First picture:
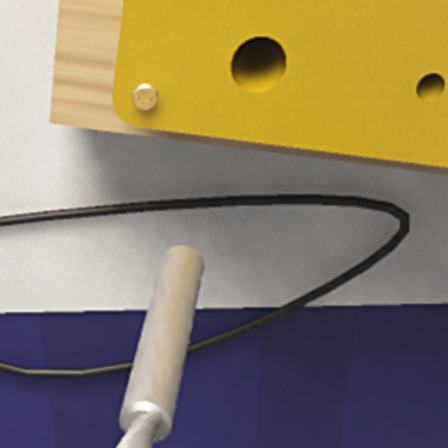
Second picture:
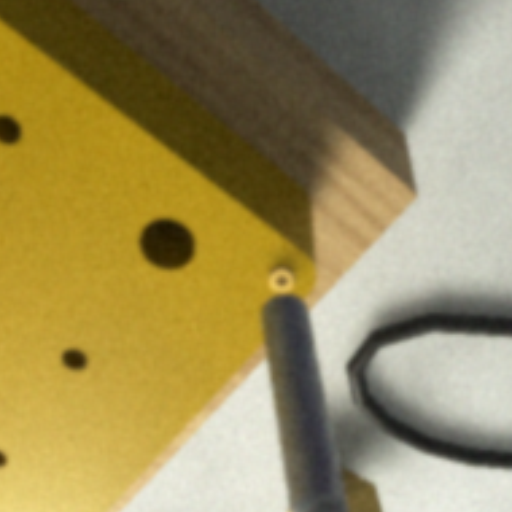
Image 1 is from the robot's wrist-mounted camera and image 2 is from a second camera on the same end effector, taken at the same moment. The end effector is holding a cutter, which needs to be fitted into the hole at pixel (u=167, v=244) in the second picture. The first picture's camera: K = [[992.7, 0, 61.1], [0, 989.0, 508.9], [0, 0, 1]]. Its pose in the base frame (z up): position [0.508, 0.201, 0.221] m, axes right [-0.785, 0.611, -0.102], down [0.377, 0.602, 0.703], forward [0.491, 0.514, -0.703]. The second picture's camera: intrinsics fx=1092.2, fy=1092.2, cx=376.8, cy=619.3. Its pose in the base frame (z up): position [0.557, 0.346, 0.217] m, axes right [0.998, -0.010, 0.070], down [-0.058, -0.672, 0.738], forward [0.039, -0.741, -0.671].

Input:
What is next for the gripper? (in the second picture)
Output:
Tilt the cutter's rear end 5° left and 3° towards the camera, pivoting on its leading end. Move the cutter 17.0 mm left and 10.1 mm away from the camera. Then guide it straight in.

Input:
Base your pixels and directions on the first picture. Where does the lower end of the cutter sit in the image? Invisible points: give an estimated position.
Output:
[182, 262]

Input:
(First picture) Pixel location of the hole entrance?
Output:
[258, 64]

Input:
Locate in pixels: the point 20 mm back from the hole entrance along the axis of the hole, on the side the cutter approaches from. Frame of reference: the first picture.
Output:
[263, 117]

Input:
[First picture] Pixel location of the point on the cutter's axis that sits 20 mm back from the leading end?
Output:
[164, 339]

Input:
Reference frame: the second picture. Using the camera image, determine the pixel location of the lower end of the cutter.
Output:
[284, 311]

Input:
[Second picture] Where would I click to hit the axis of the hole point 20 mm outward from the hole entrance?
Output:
[159, 314]

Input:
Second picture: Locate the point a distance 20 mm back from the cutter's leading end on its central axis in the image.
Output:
[301, 409]

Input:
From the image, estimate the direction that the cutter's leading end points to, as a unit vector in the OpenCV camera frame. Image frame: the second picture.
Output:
[-0.16, -0.77, 0.62]

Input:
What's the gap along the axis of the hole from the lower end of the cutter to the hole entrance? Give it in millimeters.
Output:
32.4 mm

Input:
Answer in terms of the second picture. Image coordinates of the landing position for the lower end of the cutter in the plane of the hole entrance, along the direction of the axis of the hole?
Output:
[281, 194]

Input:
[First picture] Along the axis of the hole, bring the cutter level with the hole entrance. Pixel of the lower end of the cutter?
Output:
[185, 163]

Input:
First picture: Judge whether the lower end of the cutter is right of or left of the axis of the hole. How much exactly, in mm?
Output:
12.3 mm left

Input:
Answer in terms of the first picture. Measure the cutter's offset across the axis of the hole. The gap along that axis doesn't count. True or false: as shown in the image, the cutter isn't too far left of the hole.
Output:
False
